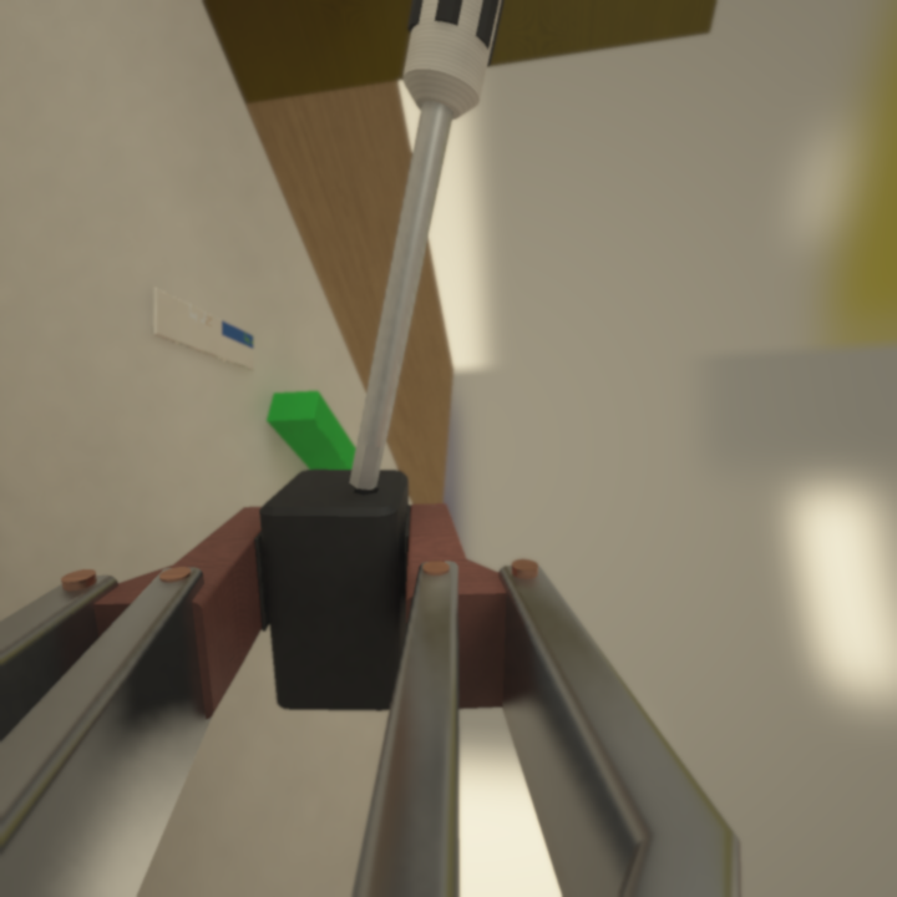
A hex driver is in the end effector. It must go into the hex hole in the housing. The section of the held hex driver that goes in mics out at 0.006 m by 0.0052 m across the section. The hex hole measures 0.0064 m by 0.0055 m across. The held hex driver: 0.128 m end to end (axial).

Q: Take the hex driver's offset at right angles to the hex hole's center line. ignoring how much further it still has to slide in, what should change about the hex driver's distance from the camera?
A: make it farther

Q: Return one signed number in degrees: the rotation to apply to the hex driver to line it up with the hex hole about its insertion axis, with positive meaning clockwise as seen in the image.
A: -12.8

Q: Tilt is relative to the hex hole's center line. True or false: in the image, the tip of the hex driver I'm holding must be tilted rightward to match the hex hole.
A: True

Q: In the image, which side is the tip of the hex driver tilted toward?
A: Left

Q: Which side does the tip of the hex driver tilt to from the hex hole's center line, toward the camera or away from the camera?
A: Away
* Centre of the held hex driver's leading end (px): (362, 486)
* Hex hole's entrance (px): (366, 490)
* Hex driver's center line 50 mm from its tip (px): (410, 248)
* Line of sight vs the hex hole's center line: 72.1°
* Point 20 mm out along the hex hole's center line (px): (362, 403)
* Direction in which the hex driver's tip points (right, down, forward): [-0.23, 0.95, 0.23]
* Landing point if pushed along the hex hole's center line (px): (363, 496)
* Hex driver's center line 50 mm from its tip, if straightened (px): (353, 241)
